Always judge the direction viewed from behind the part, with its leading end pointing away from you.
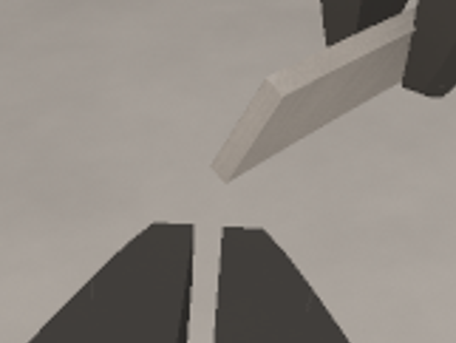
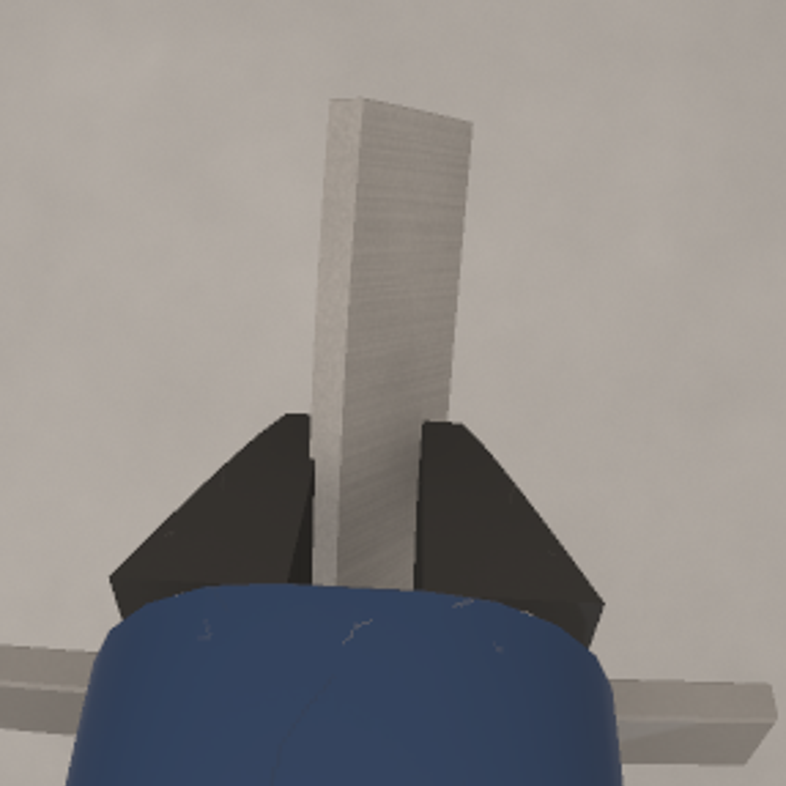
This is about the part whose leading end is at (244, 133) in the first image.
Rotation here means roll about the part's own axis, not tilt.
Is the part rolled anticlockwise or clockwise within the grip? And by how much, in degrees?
Anticlockwise, 31 deg
